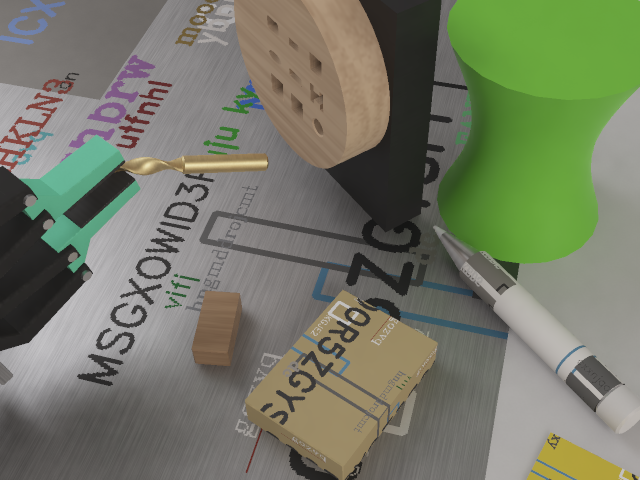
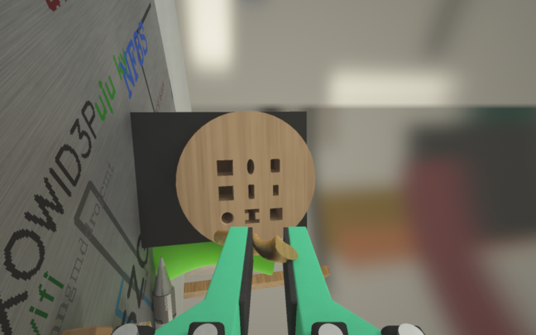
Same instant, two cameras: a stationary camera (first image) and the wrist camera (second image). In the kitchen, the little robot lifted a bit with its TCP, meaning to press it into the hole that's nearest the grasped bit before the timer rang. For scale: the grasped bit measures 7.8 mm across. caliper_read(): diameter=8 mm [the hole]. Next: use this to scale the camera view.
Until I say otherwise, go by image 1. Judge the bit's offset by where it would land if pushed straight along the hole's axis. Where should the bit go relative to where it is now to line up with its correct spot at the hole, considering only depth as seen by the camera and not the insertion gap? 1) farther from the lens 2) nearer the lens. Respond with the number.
2

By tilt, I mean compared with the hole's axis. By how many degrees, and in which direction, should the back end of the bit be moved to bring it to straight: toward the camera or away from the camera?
2°, toward the camera

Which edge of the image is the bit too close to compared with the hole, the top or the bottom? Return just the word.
bottom

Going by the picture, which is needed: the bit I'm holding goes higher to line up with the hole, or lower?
higher

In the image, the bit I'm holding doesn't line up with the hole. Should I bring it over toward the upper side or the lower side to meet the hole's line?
upper

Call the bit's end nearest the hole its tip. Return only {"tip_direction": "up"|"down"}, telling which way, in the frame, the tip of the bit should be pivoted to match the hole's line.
{"tip_direction": "up"}

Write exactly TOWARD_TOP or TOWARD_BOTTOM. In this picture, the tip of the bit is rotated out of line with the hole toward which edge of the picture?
TOWARD_BOTTOM

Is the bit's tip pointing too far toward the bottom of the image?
Yes
